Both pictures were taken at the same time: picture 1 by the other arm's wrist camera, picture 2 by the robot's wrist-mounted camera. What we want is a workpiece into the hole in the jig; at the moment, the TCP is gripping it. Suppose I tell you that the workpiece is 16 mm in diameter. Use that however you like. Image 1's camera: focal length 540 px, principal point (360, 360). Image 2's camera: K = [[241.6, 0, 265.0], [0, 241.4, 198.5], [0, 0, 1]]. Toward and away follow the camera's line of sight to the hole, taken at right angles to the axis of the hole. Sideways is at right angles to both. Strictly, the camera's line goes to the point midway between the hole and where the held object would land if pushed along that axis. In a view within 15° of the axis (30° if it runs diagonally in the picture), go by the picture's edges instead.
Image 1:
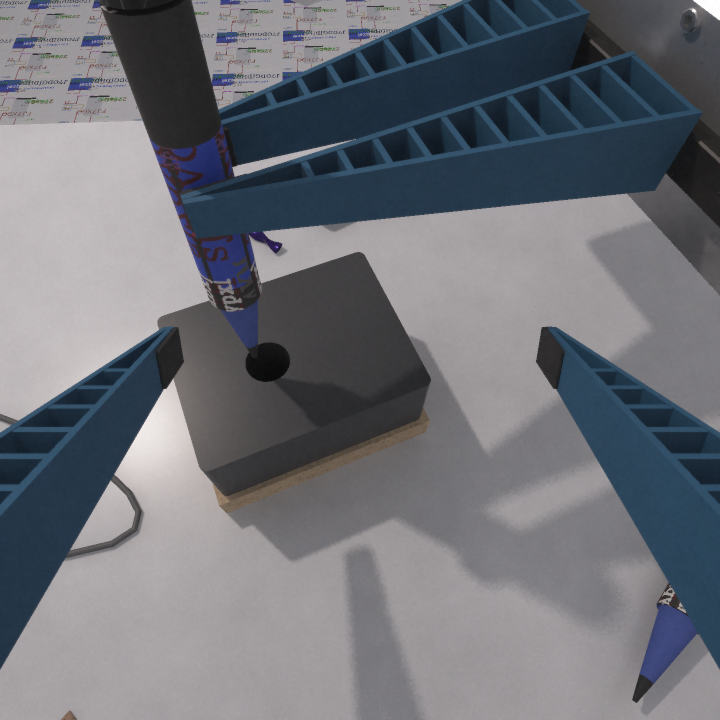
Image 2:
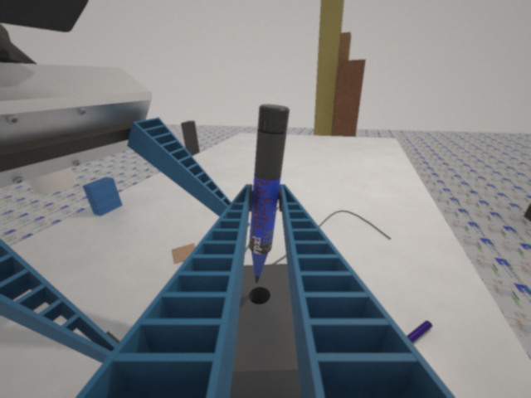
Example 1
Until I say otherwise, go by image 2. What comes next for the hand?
Tilt the workpiece's upper end 7 degrees left, pivoting on its bottom. Shift the workpiece 1.5 mm right and 3.9 mm to the near side. Then push it straight in.

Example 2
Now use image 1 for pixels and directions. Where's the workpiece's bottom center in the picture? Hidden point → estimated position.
(255, 356)

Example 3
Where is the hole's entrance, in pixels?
(267, 361)

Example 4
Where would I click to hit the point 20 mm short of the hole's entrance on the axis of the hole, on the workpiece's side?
(259, 334)

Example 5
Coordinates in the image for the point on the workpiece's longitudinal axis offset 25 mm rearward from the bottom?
(241, 310)

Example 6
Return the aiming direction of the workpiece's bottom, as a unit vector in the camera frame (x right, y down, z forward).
[0.02, 0.57, 0.82]

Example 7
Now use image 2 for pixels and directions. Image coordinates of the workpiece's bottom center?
(256, 282)

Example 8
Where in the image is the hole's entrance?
(259, 295)

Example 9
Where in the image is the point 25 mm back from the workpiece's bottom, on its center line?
(259, 256)

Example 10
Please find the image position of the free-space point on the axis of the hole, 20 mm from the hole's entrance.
(258, 275)

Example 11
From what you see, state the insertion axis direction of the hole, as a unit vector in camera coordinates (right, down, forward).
[0.03, 0.89, 0.45]

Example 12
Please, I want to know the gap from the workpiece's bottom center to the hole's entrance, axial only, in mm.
9.8

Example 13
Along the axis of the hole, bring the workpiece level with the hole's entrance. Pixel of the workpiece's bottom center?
(257, 291)

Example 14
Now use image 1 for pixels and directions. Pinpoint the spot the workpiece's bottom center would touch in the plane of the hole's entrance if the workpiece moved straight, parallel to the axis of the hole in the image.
(259, 369)
